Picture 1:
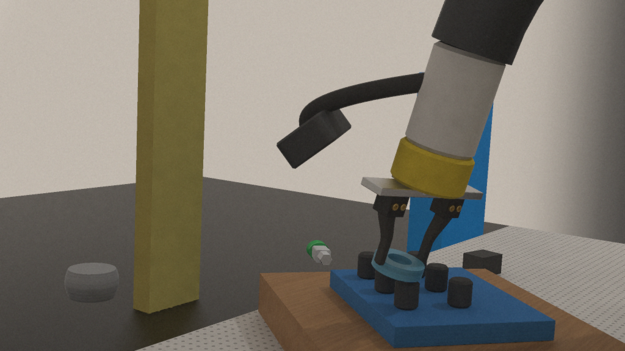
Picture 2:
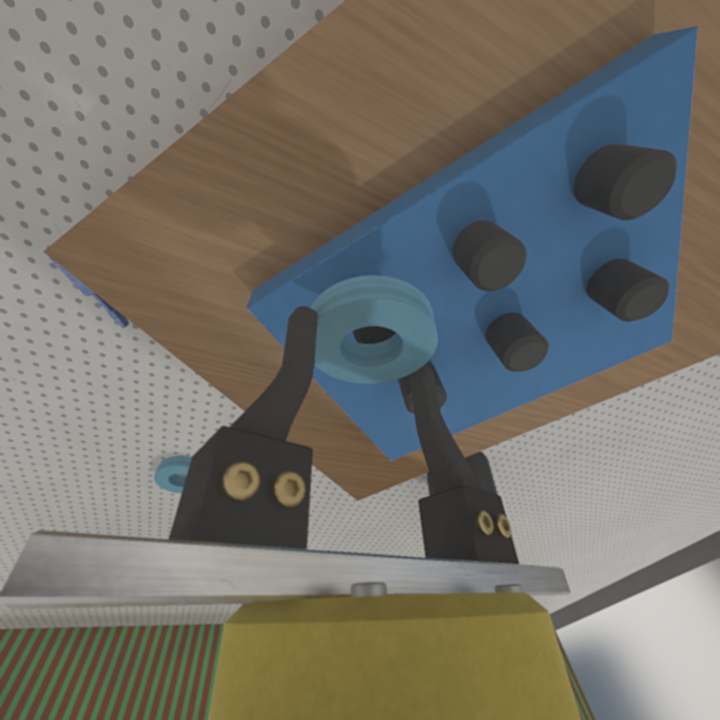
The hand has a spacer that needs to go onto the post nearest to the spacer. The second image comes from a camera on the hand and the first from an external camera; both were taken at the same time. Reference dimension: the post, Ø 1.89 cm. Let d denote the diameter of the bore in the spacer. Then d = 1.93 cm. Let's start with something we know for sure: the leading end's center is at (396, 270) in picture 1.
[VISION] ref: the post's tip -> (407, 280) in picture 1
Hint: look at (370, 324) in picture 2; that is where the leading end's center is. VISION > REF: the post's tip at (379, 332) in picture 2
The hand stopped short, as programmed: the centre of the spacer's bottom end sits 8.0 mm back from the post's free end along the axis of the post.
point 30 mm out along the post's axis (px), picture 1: (410, 242)
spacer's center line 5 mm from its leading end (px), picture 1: (398, 264)
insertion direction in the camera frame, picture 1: [-0.05, 0.99, 0.13]
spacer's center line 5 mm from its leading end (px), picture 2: (370, 336)
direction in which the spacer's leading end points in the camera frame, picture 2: [-0.03, -0.80, 0.60]
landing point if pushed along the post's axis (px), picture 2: (366, 312)
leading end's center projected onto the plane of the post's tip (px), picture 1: (395, 280)

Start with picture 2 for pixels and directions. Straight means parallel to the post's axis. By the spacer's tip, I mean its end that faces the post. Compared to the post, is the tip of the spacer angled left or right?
Right.

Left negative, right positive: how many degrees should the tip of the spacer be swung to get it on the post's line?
-8°

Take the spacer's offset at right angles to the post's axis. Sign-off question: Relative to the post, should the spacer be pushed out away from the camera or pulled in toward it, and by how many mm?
Out away from the camera, 9.5 mm

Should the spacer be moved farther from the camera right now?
Yes

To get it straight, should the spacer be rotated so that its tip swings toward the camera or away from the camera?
Away from the camera

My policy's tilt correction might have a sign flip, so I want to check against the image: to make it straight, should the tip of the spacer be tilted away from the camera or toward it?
The tip should be tilted away from the camera.

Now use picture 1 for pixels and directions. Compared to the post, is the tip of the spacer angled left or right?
Left.
